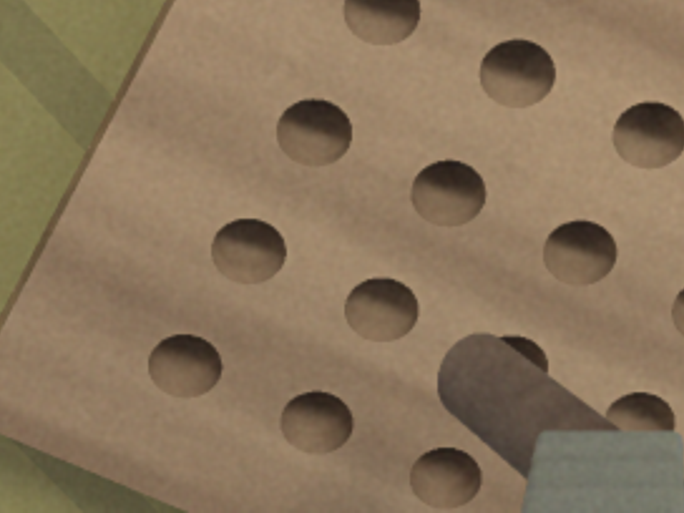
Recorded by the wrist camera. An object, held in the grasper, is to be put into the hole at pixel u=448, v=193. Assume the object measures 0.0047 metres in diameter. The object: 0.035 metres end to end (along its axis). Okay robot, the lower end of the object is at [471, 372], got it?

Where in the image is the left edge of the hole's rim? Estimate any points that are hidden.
[410, 191]
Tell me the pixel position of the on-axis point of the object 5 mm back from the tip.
[509, 402]
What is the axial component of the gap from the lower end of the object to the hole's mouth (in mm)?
25.3 mm
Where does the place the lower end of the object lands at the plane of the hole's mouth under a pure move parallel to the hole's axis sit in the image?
[483, 134]
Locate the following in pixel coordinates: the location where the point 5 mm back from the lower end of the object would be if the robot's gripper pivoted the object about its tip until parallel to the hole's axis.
[468, 431]
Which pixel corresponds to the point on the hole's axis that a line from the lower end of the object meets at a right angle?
[429, 442]
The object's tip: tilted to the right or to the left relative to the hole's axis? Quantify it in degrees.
left, 24.9°
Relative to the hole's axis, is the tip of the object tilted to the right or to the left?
left
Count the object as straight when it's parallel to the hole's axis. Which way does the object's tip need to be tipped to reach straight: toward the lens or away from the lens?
Toward the lens, by 17.9°.
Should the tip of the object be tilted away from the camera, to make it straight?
No
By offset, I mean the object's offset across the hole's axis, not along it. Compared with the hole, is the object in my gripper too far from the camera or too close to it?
It's too close to the camera.
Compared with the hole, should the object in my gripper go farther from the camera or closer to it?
It should go farther from the camera.
